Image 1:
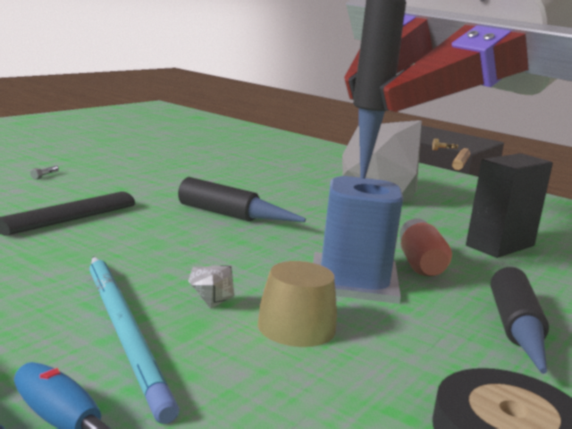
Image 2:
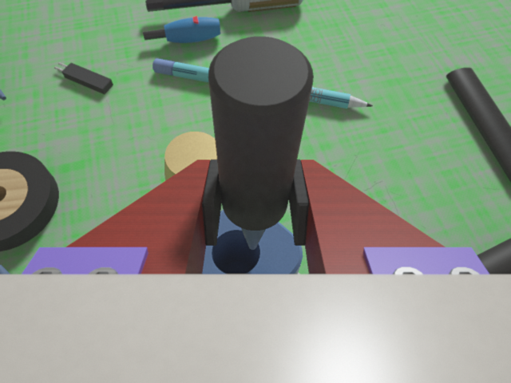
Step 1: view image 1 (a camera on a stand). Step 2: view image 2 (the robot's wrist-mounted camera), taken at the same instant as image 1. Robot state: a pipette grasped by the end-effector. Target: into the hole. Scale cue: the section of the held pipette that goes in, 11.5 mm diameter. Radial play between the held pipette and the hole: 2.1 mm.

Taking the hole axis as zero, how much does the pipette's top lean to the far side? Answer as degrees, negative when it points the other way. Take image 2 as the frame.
-1
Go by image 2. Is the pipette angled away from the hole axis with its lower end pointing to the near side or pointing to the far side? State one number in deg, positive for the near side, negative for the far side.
-1
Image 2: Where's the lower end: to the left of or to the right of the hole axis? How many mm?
5.3 mm right
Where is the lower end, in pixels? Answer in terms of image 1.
(362, 178)
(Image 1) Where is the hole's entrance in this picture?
(371, 189)
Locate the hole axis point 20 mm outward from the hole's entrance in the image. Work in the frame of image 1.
(377, 143)
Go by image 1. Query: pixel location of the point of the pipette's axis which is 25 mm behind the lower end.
(370, 121)
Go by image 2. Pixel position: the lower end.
(252, 246)
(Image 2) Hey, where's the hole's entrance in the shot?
(236, 252)
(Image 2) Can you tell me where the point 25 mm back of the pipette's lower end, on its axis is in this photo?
(254, 211)
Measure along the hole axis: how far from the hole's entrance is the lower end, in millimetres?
3.6 mm
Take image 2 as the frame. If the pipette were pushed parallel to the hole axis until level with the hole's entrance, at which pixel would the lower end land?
(252, 250)
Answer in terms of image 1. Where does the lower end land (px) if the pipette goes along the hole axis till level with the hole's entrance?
(361, 185)
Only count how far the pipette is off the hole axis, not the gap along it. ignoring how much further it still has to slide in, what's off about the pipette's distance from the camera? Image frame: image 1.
it's too far
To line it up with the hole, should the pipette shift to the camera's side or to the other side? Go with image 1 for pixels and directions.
the camera's side
